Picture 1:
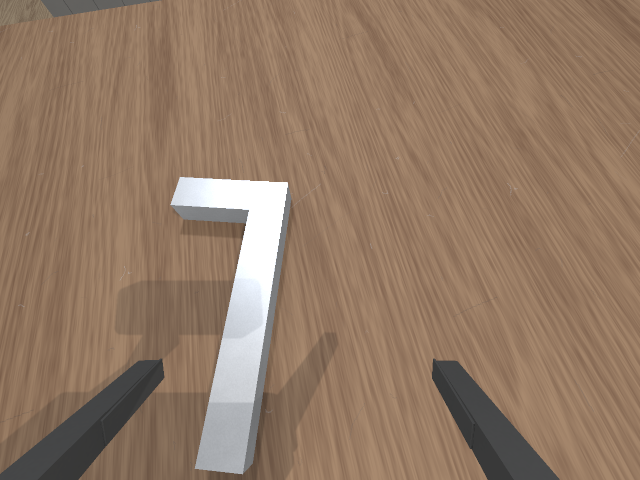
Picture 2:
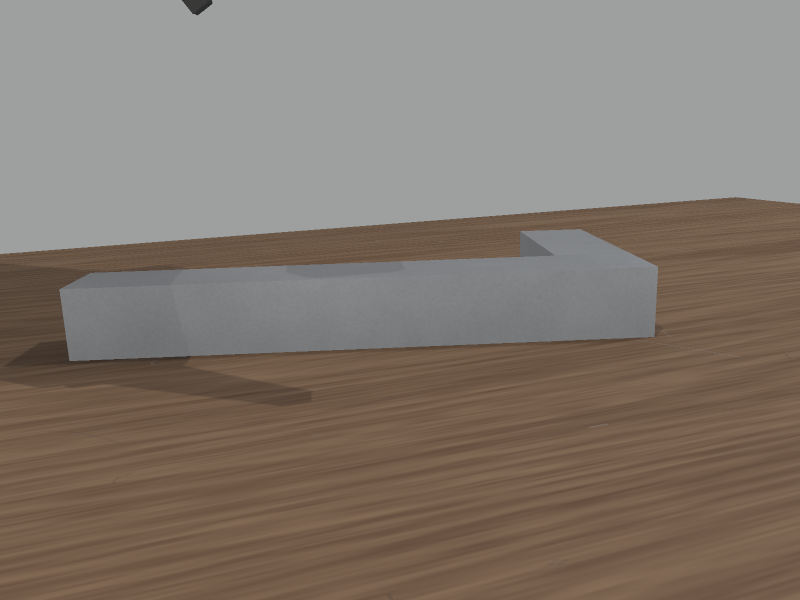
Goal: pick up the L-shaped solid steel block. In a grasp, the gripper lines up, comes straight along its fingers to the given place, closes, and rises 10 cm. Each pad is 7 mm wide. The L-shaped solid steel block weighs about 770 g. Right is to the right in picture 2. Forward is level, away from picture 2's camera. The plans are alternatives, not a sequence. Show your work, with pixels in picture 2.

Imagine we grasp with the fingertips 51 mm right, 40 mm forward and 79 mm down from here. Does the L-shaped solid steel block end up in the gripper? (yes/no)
Open fingertips: (402, 266) and (445, 328)
Their height above the table: 13 mm
Way in: clear.
The fingers overlap it by 11 mm from their tips.
Width at the pads: 23 mm
Once gripped, the pads press on it about 5° from head-on.
Weight: about 770 g
Center of mass: (421, 294)
The pads can hold that.
Answer: yes

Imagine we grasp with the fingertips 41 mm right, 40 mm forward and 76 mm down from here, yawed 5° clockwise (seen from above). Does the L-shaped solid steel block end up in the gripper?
Open fingertips: (382, 257) and (390, 317)
Their height above the table: 16 mm
Way in: clear.
The fingers overlap it by 7 mm from their tips.
Width at the pads: 22 mm
Once gripped, the pads press on it head-on.
Weight: about 770 g
Center of mass: (421, 294)
The pads can hold that.
Answer: Yes
